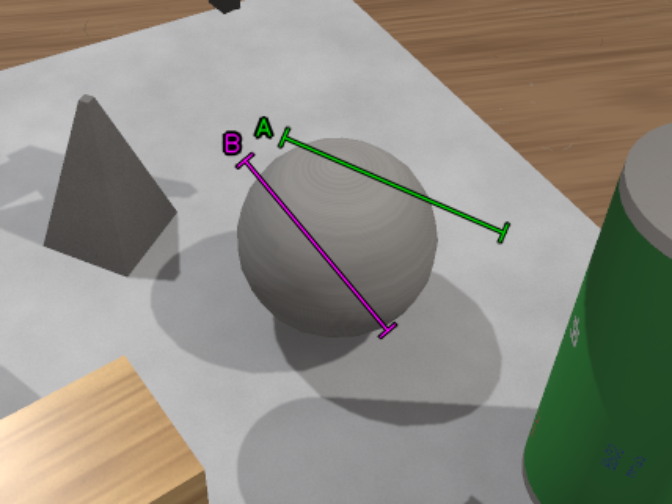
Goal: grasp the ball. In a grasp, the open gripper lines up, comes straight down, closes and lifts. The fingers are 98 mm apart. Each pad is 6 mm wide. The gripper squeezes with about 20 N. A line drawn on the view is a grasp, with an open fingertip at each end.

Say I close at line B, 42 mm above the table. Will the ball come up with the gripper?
Yes.
